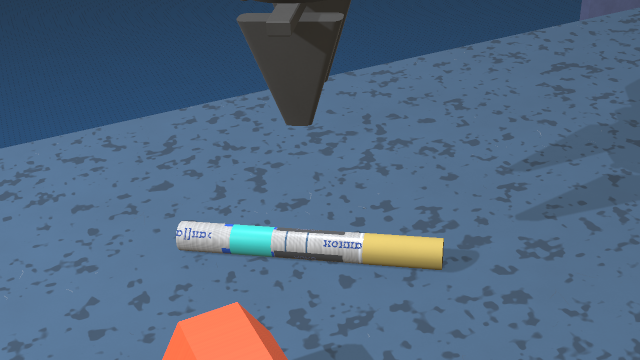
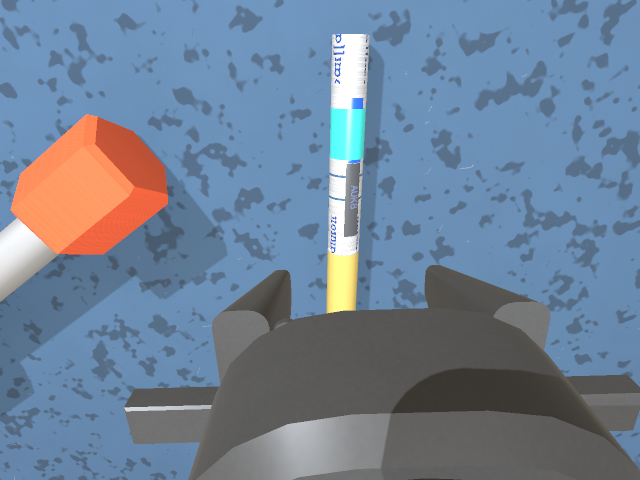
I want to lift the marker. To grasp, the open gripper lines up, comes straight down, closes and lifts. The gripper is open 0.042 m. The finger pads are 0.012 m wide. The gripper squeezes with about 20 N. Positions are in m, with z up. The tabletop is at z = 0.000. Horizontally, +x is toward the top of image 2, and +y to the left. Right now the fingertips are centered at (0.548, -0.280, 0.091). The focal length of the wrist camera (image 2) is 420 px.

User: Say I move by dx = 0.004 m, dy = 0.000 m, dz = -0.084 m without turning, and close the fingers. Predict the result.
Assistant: It's held firmly, and lifts cleanly.

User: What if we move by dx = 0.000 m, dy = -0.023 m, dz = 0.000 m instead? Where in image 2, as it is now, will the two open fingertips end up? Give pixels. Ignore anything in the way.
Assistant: (363, 285) and (497, 281)

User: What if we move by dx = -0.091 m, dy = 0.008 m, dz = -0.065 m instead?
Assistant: (287, 376) and (365, 374)

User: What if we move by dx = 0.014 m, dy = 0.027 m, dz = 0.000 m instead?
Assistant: (202, 244) and (341, 240)
